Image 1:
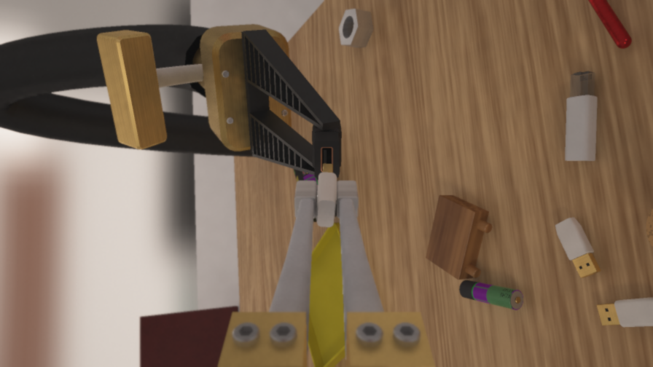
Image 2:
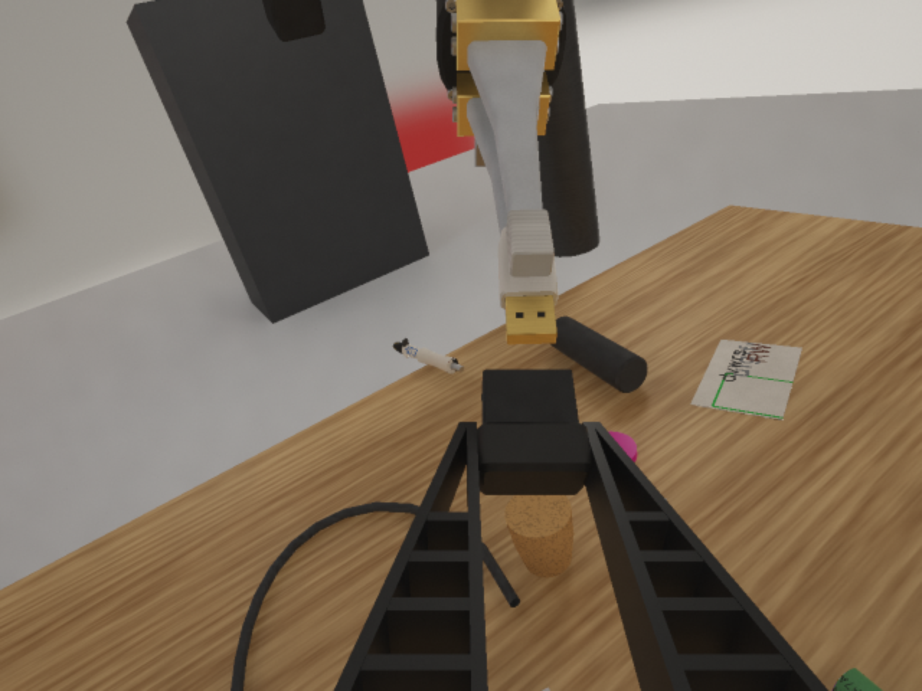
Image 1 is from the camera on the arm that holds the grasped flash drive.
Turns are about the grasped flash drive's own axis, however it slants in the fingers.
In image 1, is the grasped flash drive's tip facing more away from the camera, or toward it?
away
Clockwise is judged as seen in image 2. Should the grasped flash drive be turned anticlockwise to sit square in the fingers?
no
